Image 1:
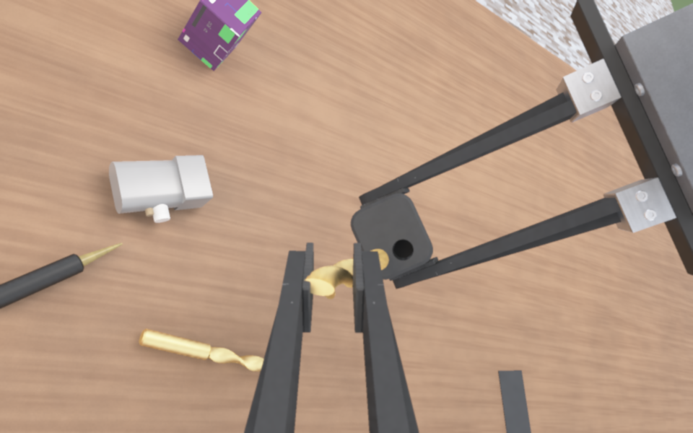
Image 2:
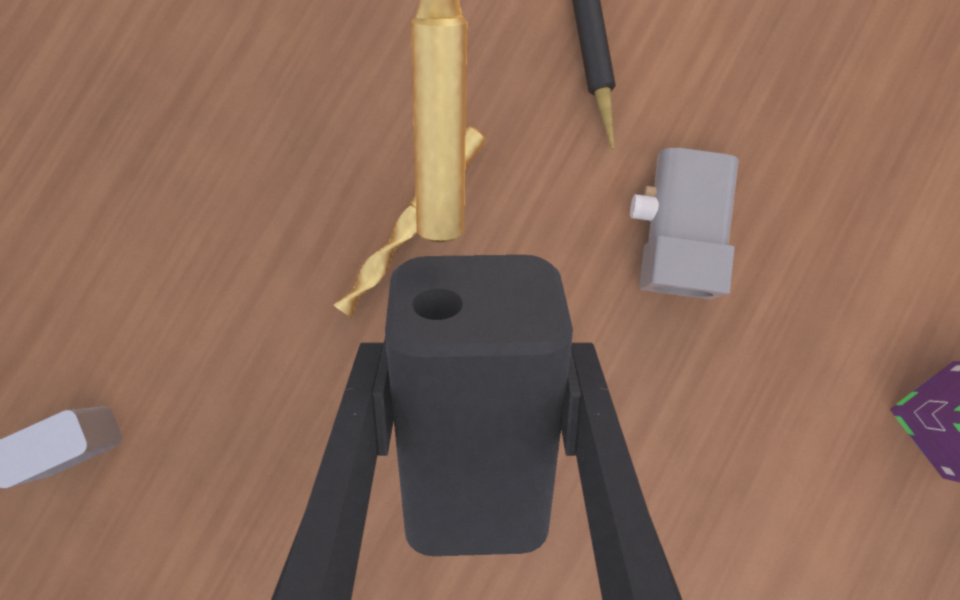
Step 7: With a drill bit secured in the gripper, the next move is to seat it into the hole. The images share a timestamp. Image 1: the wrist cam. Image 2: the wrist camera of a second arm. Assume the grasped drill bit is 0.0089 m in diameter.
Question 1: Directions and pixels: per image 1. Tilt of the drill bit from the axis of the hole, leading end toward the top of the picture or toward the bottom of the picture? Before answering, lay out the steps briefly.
Leading end at [378, 259]
50 mm back along its center line: [350, 272]
If it were straight, that would be at [368, 267]
The difference has a component of 4.7 px toward the bottom of the picture
At about 3.13 px/mm, that's 4.7 / 3.13 = 1.5 mm
Its rear end leans asin(1.5 / 50) = 2° that way, so its leading end points toward the top of the picture
Answer: Up

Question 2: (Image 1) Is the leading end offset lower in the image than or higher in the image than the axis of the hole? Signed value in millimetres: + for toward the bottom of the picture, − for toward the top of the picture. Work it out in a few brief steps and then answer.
Leading end at [378, 259], hole at [402, 249]
Gap along the axis ≈ 8.2 mm
Pushed straight in, it lands at [379, 258]
Its miss has a component of 8.7 px toward the bottom of the picture
Scale that way ≈ 2.3 px/mm
Offset = 8.7 / 2.3 = 3.8 mm
Answer: 3.8

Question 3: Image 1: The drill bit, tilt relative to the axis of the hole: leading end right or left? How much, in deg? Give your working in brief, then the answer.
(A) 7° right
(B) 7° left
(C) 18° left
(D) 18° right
Leading end at [378, 259]
50 mm back along its center line: [350, 272]
If it were straight, that would be at [368, 267]
The difference has a component of 17.9 px left
At about 3.1 px/mm, that's 17.9 / 3.1 = 5.8 mm
Its rear end leans asin(5.8 / 50) = 7° that way, so its leading end points right
Answer: A
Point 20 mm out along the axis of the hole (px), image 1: [402, 251]
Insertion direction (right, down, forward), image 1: [0.14, 0.04, 0.99]
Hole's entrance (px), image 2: [437, 303]
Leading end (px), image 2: [440, 234]
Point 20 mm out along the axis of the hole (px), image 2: [434, 208]
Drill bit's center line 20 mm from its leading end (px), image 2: [439, 128]
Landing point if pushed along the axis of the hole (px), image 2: [441, 269]

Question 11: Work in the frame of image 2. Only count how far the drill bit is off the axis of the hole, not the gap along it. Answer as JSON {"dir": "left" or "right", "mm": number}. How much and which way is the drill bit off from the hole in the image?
{"dir": "right", "mm": 1.0}

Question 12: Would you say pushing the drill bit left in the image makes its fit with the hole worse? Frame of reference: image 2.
No
